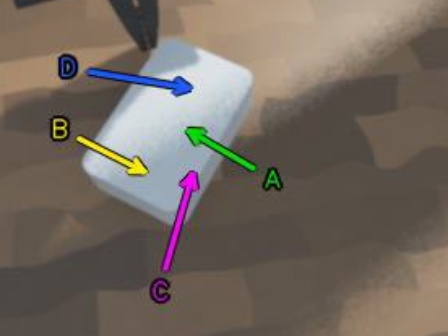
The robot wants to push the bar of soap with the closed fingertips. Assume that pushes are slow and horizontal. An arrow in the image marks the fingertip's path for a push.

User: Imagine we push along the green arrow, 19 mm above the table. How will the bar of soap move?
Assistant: It slides along with almost no turn.
